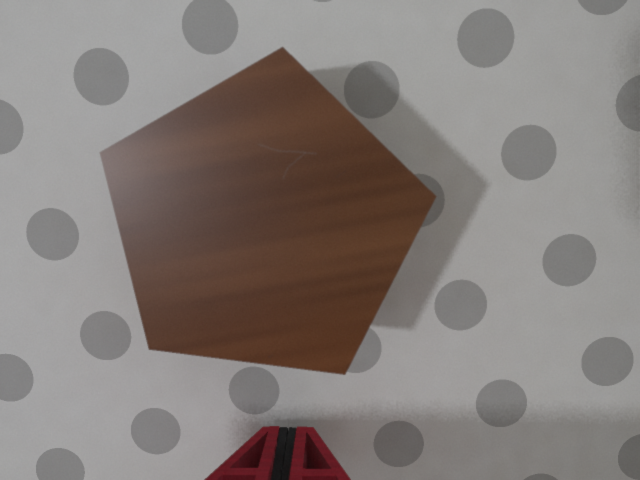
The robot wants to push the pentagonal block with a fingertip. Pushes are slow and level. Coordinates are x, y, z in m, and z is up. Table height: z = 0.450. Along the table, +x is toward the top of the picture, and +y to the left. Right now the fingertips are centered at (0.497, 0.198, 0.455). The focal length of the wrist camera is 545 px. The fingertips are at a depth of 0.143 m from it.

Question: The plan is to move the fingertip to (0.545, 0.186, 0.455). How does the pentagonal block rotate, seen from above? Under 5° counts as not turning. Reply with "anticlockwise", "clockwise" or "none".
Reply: anticlockwise
